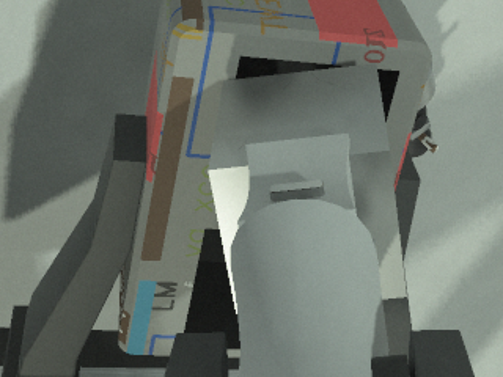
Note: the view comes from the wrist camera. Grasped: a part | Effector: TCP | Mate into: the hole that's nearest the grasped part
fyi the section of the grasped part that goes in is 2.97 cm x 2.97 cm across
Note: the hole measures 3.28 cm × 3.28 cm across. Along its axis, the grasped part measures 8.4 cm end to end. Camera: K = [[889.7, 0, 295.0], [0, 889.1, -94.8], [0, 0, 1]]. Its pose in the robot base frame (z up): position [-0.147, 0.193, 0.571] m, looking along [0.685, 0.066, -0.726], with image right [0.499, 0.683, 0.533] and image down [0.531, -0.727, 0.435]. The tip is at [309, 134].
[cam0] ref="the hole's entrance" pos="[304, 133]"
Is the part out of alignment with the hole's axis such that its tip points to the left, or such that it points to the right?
right
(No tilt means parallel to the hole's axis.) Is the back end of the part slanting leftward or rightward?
It slants leftward.
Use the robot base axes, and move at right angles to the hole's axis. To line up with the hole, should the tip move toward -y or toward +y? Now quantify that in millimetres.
-y, 2 mm
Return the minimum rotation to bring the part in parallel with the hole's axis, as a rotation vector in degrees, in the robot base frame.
[-6, 8, 0]
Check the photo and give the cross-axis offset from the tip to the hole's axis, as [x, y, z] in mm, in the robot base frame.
[1.4, -1.6, 0.2]
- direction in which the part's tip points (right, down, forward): [0.01, -0.33, 0.95]
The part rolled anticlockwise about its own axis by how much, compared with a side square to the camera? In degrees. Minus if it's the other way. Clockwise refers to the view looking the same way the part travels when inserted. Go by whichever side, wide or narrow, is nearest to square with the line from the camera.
7
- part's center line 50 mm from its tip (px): [311, 328]
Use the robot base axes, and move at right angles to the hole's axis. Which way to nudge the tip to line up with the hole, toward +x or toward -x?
+x
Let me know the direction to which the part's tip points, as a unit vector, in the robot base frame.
[0.48, 0.31, -0.82]
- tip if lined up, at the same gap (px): [307, 143]
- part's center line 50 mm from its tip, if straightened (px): [367, 335]
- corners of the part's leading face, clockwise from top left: [228, 80], [372, 63], [386, 185], [249, 200]
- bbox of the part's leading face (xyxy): [228, 63, 386, 200]
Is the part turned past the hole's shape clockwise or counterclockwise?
counterclockwise
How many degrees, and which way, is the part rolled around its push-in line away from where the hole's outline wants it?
19° counterclockwise.
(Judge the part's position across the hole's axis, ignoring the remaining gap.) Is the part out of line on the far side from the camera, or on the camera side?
On the camera side, 2 mm.
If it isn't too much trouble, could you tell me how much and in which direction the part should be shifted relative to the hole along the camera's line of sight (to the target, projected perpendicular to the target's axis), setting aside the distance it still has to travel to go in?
2 mm away from the camera
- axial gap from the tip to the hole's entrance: 3 mm
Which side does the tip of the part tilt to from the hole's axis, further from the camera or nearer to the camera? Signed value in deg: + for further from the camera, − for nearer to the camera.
4
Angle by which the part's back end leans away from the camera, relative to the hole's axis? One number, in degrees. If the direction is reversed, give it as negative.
-4
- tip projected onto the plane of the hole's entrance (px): [306, 124]
